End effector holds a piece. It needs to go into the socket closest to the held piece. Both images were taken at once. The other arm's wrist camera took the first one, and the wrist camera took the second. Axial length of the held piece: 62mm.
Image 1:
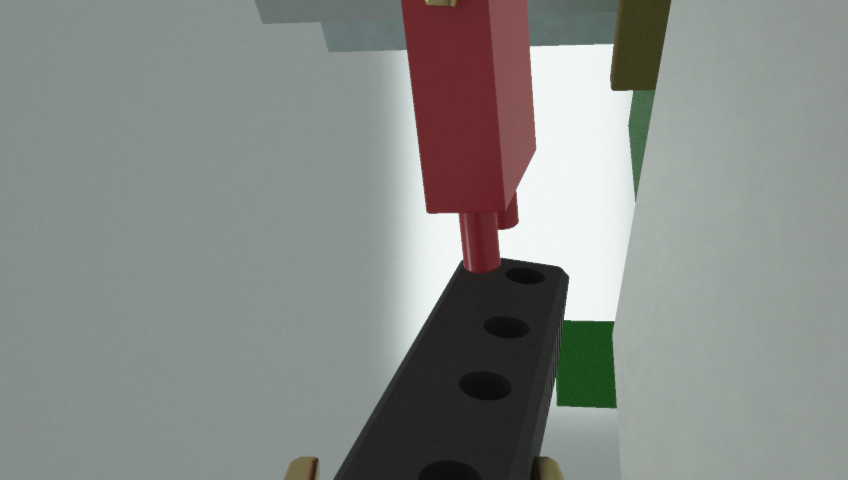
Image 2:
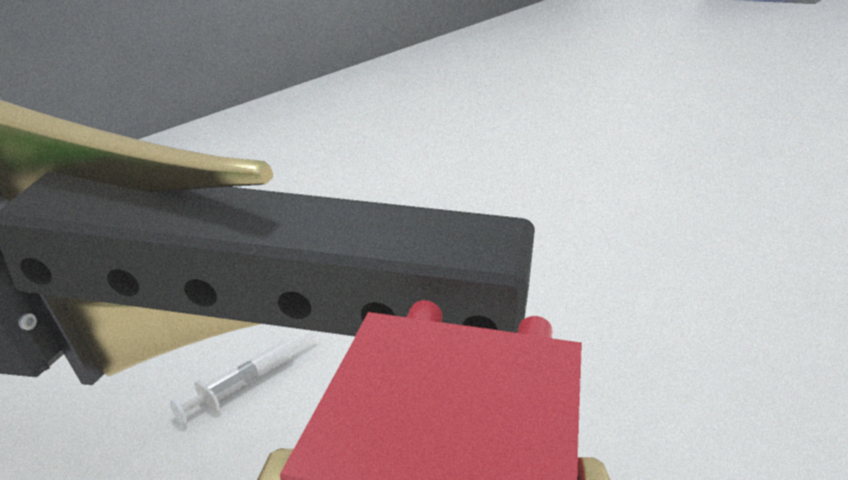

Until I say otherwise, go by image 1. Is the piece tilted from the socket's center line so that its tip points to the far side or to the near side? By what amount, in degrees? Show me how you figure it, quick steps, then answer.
If it were straight, the piece would be seen about 68° from end-on
It's seen about 69° from end-on
Its rear end leans 69 - 68 = 1° to the far side, so its tip points to the near side
=> near side, 1 degree
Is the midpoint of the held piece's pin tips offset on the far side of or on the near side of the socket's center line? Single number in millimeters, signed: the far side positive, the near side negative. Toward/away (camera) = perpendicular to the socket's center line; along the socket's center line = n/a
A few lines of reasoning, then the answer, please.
Image 1: tip at [493, 244], socket at [516, 299]
Image 2: tip at [480, 321], socket at [428, 323]
Let g be the gap along the axis, d the offset away from image 1's camera, and s the offset to the right in image 1
s ≈ -5.6 mm
In image 1 it looks 10.7 mm out along the axis: 0.9 g + 0.44 d + 0.01 s = 10.7
In image 2 it looks 10.5 mm across the axis (right is positive): 0.94 d + 0.33 s = 10.5
Solving: g = 5.5 mm, d = 13.1 mm
=> 13.1
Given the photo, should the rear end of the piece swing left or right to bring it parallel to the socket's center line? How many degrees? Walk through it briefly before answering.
Tip at [493, 244]
30 mm back along its center line: [480, 101]
If it were straight, that would be at [506, 101]
The difference has a component of 25.9 px left
At about 5.18 px/mm, that's 25.9 / 5.18 = 5.0 mm
Its rear end leans asin(5.0 / 30) = 10° that way, so its tip points right
=> right, 10 degrees
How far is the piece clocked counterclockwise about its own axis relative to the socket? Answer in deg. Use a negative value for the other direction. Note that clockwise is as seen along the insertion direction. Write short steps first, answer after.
Across its tip, its midline runs from [477, 245] to [509, 244]
Matched to the socket, that would run from [477, 245] to [509, 244]
So it's rolled about 0°
=> 0
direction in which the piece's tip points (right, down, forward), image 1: [0.11, 0.93, 0.34]
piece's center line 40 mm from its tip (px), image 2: [447, 441]
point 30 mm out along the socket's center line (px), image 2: [399, 421]
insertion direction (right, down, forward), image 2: [0.19, -0.55, 0.81]
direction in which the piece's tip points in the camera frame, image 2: [0.20, -0.41, 0.89]
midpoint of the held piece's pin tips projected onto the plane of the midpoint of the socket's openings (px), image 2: [483, 305]
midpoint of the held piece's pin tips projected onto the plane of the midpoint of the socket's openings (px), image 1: [491, 269]
